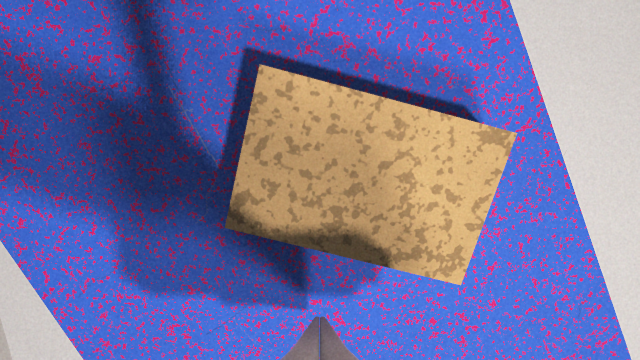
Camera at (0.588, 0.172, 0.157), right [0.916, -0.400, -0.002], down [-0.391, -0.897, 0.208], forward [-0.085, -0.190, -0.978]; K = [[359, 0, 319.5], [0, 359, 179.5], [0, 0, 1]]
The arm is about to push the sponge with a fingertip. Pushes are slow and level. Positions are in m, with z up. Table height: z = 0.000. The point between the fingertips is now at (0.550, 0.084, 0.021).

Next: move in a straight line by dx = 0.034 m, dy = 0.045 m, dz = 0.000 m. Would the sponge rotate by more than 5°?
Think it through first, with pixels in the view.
The push goes from (319, 333) to (352, 209).
In the view, it goes mostly up.
The center of mass is at (362, 174). Projected to the push's height, it's at (364, 178).
The push's line passes through the center of mass.
Pushing up, through the center of mass, slides it with almost no turn.
Answer: No.
